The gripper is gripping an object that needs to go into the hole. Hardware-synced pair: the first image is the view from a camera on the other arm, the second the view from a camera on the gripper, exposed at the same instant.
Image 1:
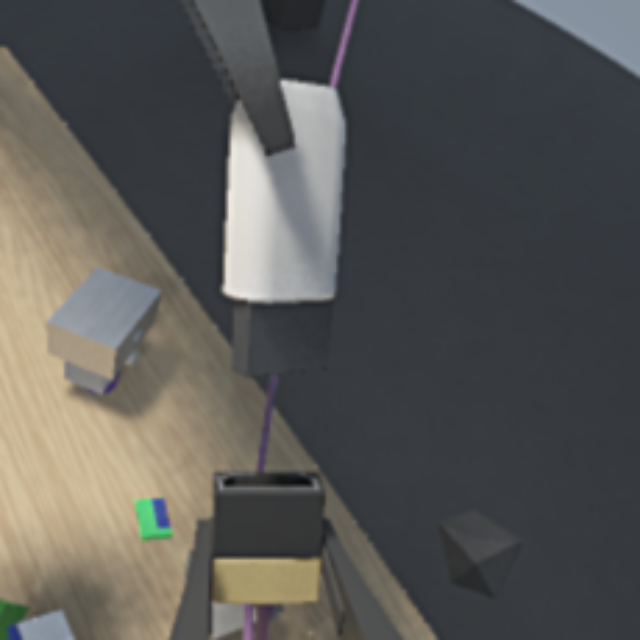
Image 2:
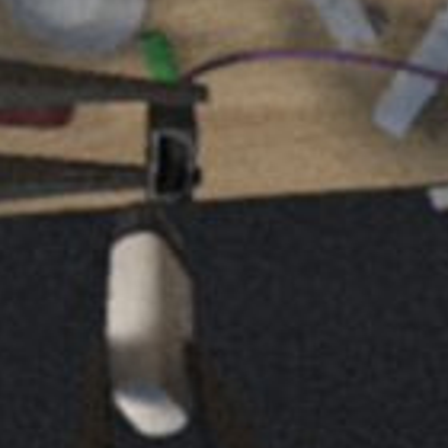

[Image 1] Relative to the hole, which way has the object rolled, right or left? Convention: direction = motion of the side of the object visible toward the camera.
Right

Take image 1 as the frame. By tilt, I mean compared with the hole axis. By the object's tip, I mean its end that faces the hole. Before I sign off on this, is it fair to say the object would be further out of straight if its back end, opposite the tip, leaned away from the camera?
No

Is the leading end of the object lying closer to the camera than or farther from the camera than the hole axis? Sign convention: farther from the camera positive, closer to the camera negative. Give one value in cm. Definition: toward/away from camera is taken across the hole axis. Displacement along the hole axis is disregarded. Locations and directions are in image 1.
-0.56

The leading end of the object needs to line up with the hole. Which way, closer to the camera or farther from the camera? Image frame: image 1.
Farther

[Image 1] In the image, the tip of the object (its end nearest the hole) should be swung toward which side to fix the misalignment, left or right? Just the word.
right

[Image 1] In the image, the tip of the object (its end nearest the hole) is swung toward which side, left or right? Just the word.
left
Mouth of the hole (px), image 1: (267, 481)
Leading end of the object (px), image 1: (275, 367)
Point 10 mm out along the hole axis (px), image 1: (268, 431)
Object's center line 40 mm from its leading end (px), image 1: (288, 139)
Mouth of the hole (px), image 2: (172, 166)
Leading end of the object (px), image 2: (152, 228)
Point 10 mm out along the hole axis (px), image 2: (174, 191)
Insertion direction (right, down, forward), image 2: [0.03, -0.62, 0.79]
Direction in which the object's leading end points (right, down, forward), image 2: [0.08, -0.65, 0.76]
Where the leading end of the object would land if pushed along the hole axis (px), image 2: (148, 168)
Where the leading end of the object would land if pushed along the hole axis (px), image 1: (272, 491)
